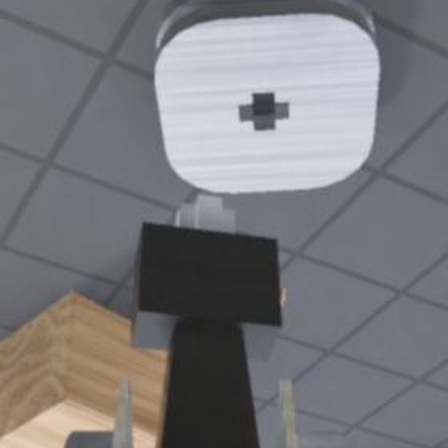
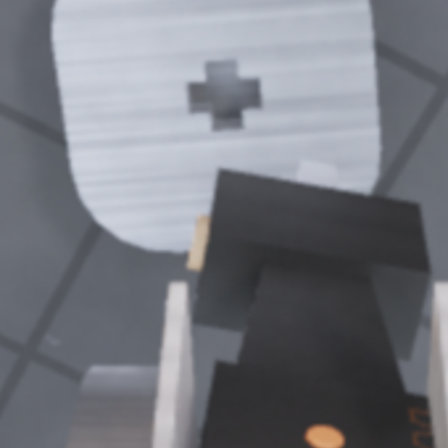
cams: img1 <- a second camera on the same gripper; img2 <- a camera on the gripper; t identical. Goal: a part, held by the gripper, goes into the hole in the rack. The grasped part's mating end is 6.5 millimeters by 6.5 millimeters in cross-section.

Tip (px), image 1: (204,214)
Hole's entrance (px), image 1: (264,112)
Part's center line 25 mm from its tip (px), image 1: (205,398)
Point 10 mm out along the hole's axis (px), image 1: (266,167)
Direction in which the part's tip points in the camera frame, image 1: [0.00, -0.81, 0.58]
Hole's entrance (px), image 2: (224,95)
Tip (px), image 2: (310,199)
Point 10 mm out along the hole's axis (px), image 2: (217,134)
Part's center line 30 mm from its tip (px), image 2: (310,391)
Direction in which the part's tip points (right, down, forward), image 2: [0.00, -0.37, 0.93]
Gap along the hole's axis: 19.5 mm
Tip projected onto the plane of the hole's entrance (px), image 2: (310,115)
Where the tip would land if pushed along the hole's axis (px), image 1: (204,101)
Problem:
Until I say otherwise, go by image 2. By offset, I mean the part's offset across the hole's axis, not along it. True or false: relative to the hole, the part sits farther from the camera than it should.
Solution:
True
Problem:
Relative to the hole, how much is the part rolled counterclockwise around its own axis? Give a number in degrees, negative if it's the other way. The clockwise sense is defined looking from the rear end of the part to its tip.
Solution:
-16
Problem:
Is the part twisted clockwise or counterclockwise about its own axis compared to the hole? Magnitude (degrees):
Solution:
Clockwise, 16 degrees
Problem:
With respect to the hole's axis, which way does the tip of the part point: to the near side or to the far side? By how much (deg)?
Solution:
0 degrees
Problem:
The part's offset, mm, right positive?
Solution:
7.9 mm
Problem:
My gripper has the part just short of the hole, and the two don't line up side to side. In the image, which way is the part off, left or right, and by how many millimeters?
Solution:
Right, 7.9 mm
